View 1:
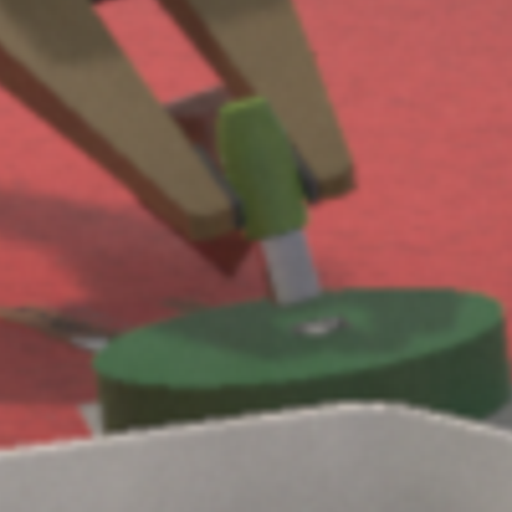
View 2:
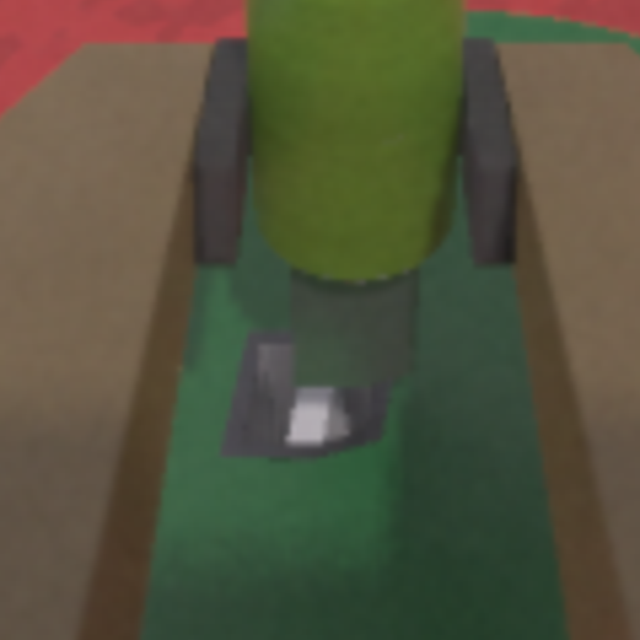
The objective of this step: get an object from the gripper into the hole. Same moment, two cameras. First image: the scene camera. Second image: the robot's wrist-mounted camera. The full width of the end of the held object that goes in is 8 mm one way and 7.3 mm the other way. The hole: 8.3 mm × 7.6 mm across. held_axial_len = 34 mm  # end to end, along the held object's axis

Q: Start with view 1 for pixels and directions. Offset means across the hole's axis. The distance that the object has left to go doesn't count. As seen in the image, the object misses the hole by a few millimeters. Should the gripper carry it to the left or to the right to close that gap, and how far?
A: To the right, 3 mm

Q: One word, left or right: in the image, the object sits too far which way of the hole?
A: left

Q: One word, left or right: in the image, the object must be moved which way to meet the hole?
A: right

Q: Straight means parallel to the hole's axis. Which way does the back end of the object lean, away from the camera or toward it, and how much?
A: Away from the camera, 2.2 degrees.

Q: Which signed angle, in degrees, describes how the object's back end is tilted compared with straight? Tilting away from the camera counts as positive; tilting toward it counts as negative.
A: +2.2°

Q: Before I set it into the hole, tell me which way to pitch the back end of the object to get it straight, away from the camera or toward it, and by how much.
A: Toward the camera by 2.2°

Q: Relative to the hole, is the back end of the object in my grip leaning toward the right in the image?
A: No

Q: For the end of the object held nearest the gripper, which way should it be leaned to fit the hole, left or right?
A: right

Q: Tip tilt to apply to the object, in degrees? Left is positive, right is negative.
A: +7.5°
